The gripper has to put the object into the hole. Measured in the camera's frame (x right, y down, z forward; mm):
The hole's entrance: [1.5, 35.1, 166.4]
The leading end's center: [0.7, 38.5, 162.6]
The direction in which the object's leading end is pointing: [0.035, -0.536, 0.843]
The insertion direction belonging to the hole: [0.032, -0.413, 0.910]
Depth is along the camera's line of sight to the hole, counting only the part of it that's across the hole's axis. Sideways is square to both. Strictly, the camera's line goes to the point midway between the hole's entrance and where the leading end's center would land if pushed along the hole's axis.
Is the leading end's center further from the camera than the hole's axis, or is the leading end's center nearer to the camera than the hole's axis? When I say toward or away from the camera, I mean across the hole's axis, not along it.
further
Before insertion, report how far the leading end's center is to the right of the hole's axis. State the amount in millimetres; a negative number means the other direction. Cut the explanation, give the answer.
-1
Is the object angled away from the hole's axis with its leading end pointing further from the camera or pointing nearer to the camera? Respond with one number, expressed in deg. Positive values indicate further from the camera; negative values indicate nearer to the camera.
-8
